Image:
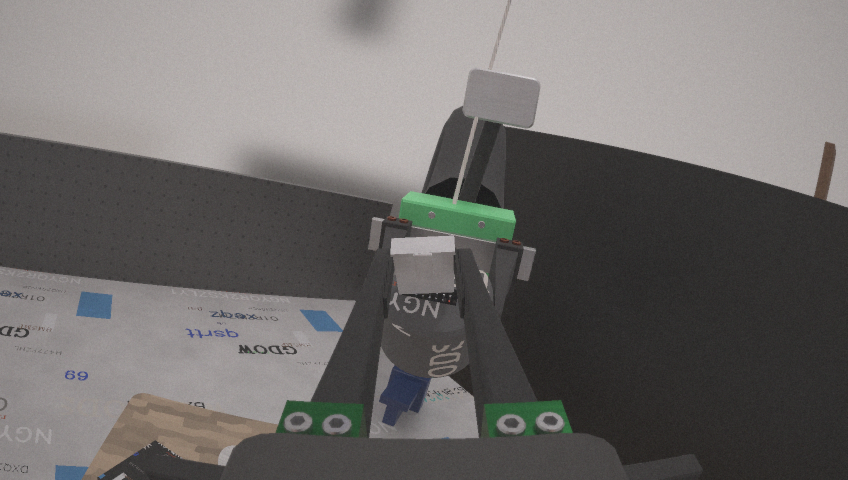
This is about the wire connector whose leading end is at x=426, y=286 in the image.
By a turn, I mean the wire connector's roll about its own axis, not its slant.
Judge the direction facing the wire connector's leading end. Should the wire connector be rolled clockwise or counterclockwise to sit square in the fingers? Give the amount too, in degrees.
0 degrees
